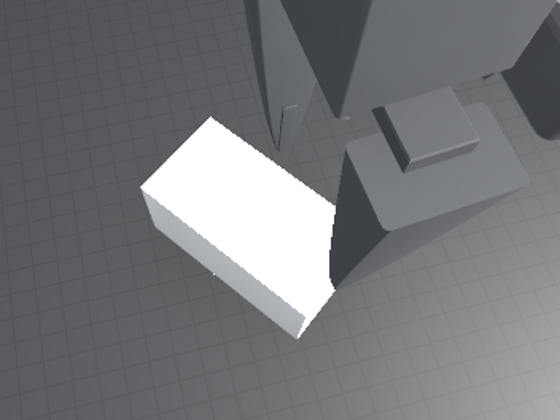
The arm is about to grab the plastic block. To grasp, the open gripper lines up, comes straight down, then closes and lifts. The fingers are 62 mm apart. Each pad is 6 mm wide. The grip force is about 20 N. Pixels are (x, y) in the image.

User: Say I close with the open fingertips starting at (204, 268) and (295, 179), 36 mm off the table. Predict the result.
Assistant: It's held firmly, and lifts cleanly.
